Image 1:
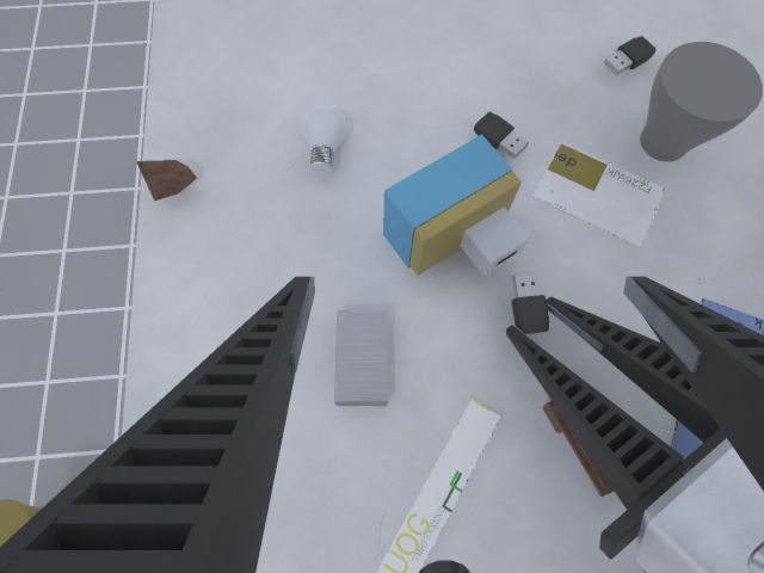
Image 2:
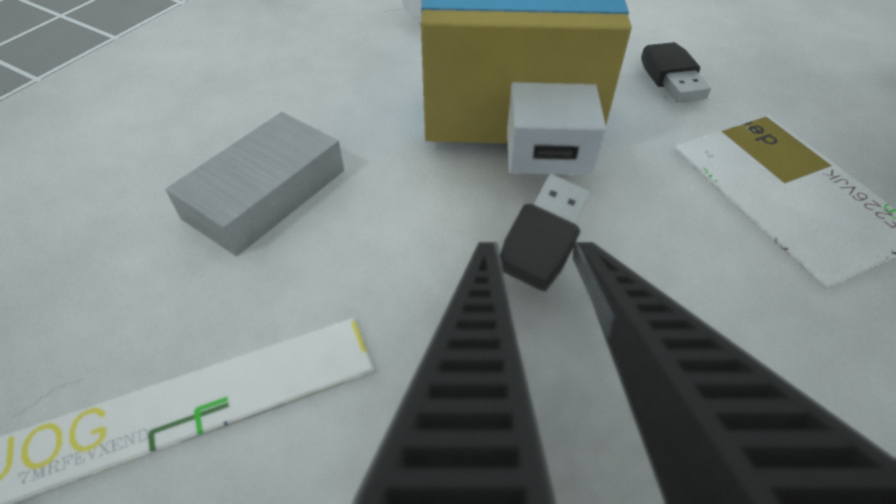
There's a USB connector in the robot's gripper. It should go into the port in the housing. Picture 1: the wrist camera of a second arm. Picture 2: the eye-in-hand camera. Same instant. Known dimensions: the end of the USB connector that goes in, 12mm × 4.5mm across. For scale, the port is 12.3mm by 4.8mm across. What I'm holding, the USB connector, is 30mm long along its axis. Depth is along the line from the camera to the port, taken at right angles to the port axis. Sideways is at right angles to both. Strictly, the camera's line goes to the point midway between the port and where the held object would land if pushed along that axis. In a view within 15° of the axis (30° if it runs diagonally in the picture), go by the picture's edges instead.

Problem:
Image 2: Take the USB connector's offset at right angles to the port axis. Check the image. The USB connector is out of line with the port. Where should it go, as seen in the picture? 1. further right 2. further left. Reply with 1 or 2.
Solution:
2
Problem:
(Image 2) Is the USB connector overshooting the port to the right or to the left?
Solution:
right
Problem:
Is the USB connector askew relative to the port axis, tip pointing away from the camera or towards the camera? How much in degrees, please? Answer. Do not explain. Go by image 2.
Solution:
towards, 7°
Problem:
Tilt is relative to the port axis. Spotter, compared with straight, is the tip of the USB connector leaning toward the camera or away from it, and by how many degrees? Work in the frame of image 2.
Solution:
Toward the camera, 7°
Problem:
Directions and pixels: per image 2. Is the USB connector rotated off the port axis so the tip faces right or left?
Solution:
right
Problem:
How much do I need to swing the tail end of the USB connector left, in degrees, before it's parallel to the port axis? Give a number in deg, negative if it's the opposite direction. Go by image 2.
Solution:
-28
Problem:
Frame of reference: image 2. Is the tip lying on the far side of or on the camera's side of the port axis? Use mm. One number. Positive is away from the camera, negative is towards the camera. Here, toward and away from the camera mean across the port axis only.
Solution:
3.2
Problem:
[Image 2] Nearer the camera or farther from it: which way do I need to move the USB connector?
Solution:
Nearer the camera.
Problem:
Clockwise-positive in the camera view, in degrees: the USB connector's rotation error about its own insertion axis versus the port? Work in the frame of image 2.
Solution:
6°
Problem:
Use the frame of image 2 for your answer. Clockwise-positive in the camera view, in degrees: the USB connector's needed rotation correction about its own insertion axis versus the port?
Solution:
-6°
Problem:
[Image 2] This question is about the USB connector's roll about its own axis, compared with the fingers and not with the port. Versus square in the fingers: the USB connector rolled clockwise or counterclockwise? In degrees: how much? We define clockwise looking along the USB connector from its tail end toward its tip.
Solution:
clockwise, 2°
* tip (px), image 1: [524, 273]
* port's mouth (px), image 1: [507, 257]
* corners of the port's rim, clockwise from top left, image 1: [498, 262], [517, 249], [515, 253], [496, 265]
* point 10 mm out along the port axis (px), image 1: [519, 273]
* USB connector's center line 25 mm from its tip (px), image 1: [532, 323]
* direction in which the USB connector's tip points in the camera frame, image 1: [-0.12, -0.98, 0.15]
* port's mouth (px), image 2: [555, 152]
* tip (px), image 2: [568, 186]
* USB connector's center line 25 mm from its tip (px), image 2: [530, 260]
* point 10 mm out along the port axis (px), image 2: [558, 176]
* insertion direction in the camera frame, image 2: [0.04, -0.76, 0.65]
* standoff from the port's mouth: 10.9 mm
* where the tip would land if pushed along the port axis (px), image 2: [564, 159]
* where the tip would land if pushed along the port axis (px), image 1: [510, 256]
